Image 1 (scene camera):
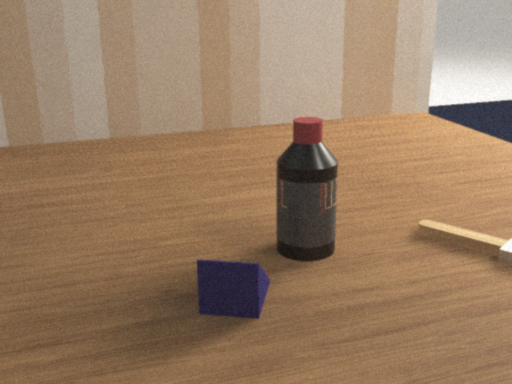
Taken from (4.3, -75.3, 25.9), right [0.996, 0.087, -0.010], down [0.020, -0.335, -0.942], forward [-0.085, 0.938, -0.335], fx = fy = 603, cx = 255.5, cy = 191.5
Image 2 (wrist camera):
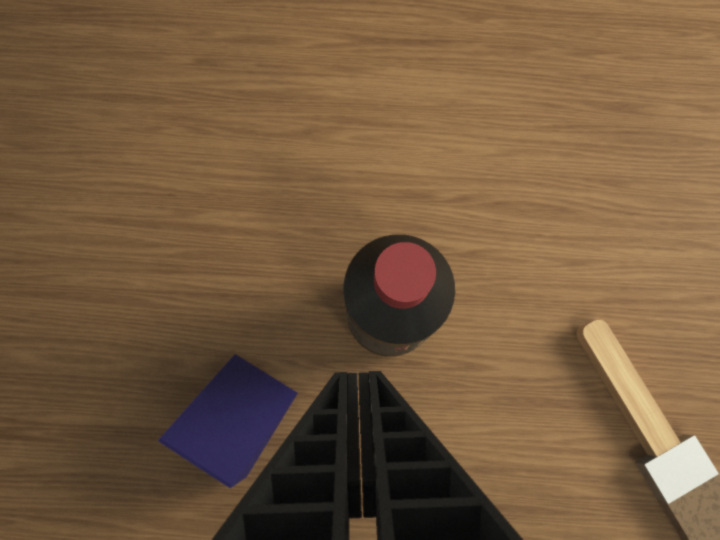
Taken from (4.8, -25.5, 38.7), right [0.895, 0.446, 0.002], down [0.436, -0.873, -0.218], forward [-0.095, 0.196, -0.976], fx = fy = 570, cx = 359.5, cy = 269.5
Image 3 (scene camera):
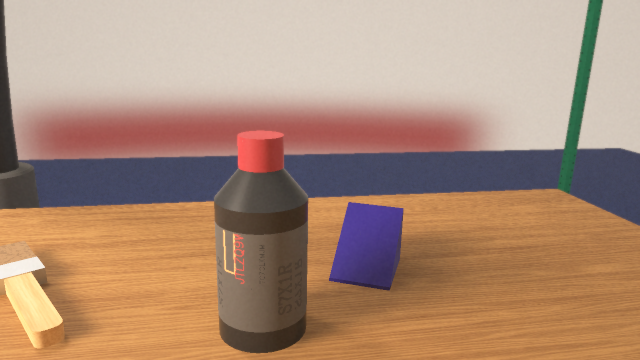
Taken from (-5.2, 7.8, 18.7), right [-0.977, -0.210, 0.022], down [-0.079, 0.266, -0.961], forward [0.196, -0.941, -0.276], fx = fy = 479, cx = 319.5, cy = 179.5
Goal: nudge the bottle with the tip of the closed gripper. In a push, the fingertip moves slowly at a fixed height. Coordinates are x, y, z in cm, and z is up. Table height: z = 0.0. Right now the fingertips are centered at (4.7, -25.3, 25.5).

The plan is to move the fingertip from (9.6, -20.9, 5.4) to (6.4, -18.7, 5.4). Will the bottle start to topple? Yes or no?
No
